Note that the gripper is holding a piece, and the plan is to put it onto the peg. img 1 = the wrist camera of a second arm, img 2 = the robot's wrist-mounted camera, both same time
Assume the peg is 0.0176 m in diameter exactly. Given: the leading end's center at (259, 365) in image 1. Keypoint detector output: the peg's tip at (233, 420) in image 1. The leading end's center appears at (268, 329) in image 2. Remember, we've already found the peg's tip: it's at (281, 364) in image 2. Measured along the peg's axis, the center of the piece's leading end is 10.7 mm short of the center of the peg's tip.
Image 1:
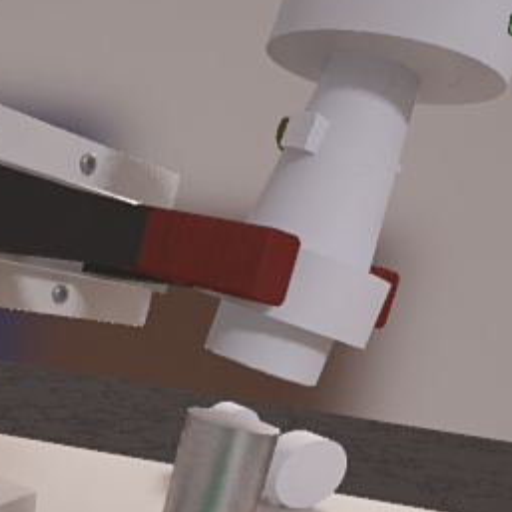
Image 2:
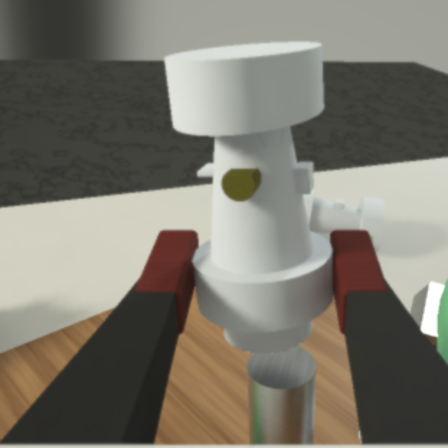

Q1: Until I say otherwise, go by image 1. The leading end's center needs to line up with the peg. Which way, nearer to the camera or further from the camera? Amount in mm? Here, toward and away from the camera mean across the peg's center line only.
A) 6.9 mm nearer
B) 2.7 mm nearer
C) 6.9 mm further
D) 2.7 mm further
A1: B
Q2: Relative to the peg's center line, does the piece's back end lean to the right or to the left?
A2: Right
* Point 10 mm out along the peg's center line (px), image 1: (247, 368)
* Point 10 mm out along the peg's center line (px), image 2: (281, 332)
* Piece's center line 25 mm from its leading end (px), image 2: (260, 235)
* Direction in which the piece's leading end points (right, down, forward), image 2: [0.06, 0.94, 0.34]
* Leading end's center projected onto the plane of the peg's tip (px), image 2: (268, 363)
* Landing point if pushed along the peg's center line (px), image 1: (244, 420)
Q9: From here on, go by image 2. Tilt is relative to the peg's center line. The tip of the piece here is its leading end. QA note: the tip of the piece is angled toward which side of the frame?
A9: Right
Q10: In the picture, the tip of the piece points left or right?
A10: right
